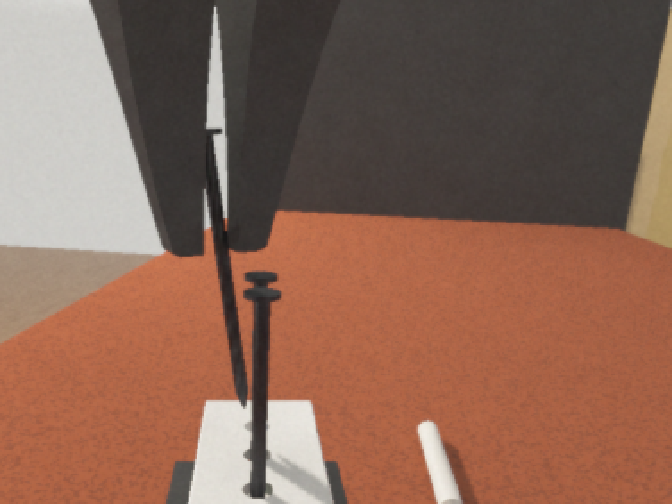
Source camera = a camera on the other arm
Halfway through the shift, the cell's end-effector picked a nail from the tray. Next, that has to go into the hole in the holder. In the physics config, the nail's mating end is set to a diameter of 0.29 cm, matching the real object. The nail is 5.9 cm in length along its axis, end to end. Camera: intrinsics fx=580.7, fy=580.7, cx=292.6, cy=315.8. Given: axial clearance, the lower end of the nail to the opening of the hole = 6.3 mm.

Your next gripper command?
Swing the nail's tail end 8 degrees to the right and 4 degrees away from the viewer, pivoting on its tip. Shift the nail 2.8 mm to the right and 3.9 mm away from the viewer. Then guide it straight in.

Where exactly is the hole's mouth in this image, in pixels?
(256, 426)

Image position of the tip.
(244, 408)

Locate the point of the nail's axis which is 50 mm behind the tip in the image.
(211, 178)

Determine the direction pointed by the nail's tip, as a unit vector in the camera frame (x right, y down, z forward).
[0.09, 0.92, 0.37]

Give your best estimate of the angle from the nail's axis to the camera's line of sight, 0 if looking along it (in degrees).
60 degrees

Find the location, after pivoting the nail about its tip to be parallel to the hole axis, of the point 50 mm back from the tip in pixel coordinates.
(247, 175)

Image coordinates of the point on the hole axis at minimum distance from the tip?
(257, 401)

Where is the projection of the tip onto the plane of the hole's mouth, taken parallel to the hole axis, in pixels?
(244, 434)

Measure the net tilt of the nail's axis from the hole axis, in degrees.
9 degrees
